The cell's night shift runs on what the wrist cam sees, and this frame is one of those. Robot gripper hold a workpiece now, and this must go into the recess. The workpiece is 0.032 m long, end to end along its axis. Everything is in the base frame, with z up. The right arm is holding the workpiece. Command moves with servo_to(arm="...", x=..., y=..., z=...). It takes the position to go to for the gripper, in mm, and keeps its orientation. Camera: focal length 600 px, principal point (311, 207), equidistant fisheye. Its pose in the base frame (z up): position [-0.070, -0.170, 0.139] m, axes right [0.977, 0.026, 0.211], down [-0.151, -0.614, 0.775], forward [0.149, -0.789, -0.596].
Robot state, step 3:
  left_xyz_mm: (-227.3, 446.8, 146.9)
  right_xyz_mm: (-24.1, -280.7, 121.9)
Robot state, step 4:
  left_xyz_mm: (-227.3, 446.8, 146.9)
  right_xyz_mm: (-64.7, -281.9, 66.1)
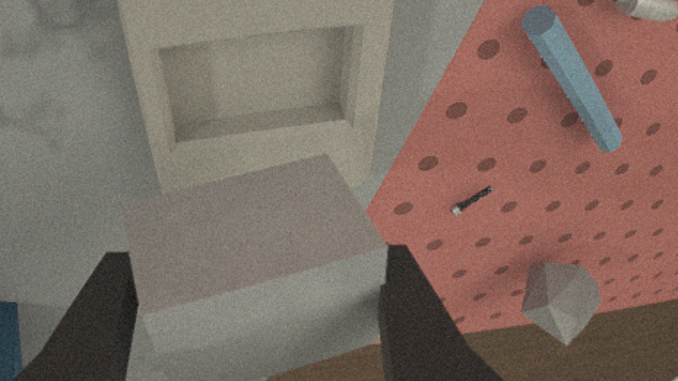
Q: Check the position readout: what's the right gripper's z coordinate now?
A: 66.1 mm
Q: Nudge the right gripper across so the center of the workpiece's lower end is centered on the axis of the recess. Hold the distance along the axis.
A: servo_to(arm="right", x=-52.0, y=-273.3, z=66.1)
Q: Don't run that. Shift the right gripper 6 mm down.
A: servo_to(arm="right", x=-64.7, y=-281.9, z=60.1)
